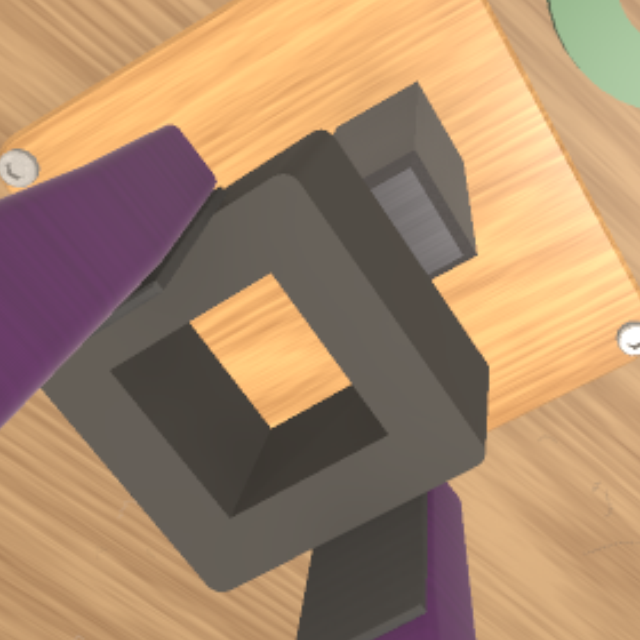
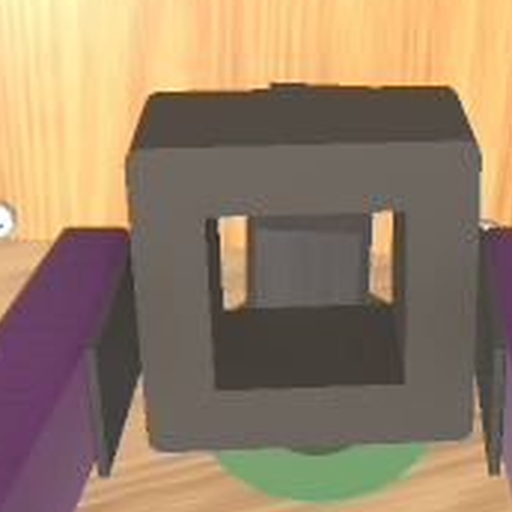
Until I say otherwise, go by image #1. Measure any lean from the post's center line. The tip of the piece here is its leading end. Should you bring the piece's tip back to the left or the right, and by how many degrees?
The left, 4.9°
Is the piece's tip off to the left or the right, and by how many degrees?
The right, 4.9°
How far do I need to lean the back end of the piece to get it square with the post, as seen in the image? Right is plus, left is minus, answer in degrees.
4.9°
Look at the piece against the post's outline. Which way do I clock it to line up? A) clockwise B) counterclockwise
A
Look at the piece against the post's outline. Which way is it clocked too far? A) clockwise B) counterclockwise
B
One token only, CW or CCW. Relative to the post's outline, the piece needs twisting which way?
CW
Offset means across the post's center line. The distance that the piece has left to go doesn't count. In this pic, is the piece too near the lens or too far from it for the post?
Too far
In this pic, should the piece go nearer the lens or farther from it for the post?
Nearer
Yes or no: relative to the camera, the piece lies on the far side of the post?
Yes
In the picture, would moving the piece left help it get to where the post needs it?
No
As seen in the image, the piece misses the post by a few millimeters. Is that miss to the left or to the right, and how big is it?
To the left, 10.2 mm
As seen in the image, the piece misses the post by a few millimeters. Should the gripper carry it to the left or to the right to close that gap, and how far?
To the right, 10.2 mm
